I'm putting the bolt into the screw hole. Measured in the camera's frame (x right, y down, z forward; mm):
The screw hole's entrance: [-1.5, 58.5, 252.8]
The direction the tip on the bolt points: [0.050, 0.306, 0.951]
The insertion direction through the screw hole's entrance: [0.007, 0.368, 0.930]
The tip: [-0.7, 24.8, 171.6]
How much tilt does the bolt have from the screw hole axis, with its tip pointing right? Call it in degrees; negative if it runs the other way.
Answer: 2
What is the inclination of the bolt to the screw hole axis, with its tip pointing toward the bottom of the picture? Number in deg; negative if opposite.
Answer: -4
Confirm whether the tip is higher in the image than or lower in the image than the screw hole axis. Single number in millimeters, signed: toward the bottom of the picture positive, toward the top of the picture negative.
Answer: -1.5
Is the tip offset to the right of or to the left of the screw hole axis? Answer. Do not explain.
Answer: Right
